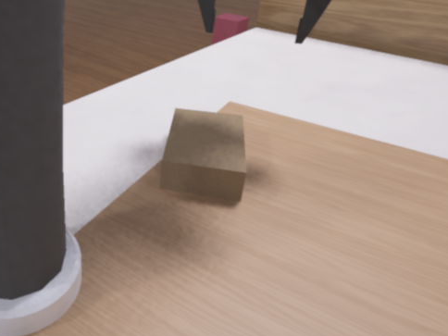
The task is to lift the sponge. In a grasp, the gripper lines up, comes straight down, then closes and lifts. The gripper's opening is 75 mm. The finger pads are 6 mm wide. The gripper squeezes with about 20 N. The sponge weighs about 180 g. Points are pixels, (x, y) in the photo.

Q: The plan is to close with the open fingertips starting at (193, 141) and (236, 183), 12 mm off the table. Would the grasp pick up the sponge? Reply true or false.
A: false
